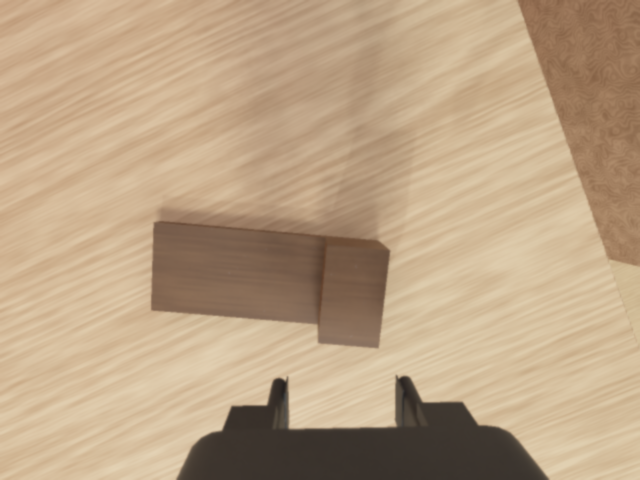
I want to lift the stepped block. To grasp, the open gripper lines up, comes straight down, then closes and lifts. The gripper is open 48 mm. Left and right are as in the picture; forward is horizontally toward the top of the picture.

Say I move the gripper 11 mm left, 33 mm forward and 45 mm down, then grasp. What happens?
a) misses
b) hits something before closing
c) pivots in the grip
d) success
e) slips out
b
